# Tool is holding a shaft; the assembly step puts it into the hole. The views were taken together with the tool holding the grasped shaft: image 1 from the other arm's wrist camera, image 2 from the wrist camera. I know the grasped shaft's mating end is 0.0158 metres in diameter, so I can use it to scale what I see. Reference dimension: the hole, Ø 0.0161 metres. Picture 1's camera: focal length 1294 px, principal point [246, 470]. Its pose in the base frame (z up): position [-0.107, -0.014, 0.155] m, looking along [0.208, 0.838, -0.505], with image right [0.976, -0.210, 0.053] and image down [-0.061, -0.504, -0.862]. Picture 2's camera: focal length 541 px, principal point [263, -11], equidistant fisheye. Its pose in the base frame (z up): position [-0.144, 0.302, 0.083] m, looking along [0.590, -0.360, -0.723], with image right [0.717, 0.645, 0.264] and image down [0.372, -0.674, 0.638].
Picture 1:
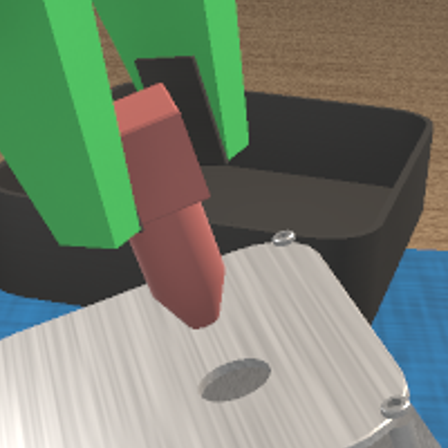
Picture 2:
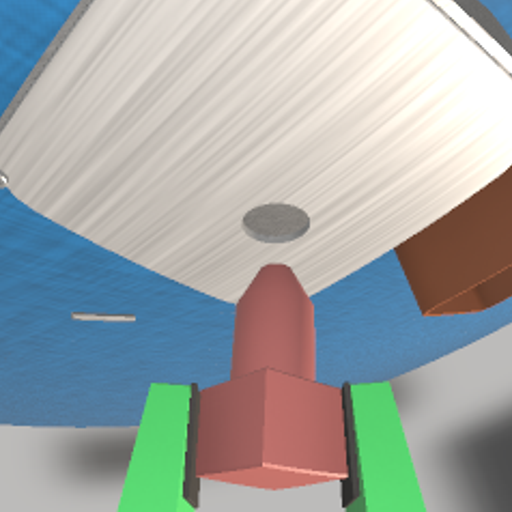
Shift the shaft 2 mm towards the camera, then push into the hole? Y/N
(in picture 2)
No. That move goes the wrong way. Tilt the shaft's rear end 2° right, pivoting on its tip. Shift the shaft 2 mm away from the camera. Then guide it straight in.
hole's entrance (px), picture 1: [234, 379]
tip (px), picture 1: [203, 319]
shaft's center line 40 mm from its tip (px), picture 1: [134, 143]
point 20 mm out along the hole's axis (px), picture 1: [205, 298]
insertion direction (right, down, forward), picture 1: [0.29, 0.79, 0.55]
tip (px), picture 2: [276, 271]
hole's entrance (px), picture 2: [275, 224]
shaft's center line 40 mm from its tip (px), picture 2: [270, 449]
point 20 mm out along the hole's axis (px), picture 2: [277, 296]
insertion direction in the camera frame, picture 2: [0.00, -0.47, 0.88]
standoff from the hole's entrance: 15 mm
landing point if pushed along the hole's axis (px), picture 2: [275, 218]
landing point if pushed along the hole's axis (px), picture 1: [225, 379]
